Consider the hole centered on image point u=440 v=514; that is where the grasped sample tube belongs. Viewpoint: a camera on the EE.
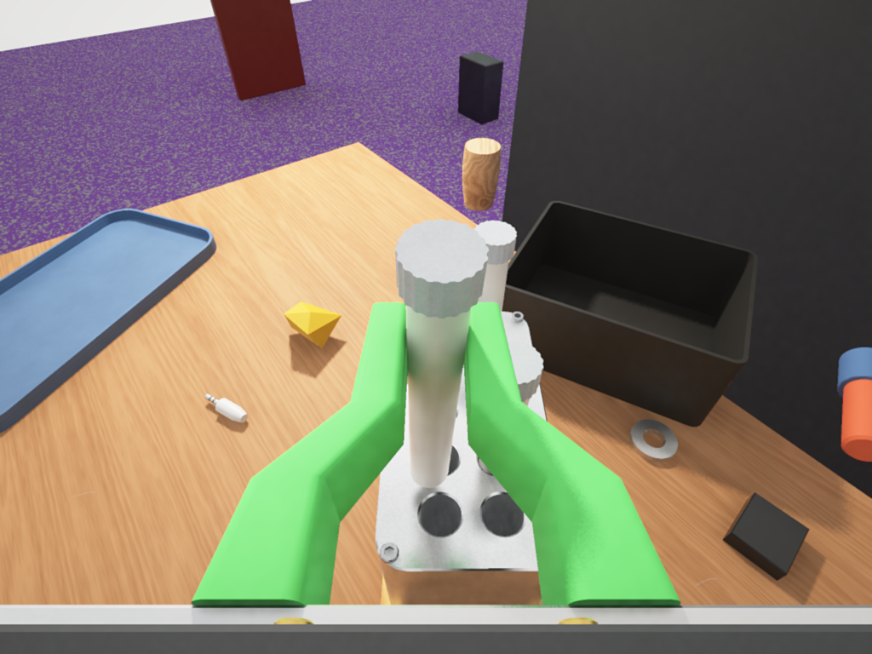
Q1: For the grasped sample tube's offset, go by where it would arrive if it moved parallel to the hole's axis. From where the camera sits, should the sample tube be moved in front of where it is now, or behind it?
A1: in front
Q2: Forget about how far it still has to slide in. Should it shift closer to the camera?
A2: Yes
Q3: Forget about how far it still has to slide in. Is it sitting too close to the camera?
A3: No
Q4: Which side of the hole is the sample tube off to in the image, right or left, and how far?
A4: Left, 4.2 mm
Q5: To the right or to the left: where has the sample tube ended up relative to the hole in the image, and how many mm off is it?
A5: To the left, 4.2 mm
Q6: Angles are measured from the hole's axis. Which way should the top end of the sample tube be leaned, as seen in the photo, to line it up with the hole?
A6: Left
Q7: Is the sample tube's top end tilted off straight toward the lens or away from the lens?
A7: Toward the lens, 6 degrees.
